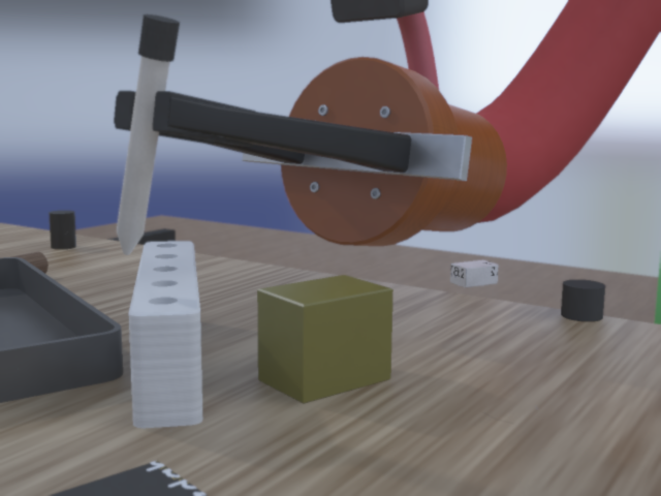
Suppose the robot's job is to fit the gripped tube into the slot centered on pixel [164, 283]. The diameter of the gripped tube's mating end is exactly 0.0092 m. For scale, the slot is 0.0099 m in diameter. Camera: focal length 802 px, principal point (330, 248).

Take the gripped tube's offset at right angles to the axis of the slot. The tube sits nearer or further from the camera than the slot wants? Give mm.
Nearer, 8 mm.

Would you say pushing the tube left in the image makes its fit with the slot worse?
Yes

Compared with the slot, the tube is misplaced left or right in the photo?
Left

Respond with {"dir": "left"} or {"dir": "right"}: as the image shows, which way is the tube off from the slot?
{"dir": "left"}

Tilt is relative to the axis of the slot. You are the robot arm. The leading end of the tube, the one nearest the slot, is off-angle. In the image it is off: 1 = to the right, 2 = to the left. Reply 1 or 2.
2

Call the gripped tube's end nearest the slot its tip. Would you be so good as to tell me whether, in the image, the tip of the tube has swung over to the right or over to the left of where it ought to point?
It has swung 10° over to the left.

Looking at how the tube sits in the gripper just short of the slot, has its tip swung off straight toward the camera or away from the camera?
Its tip has swung 13° away from the camera.
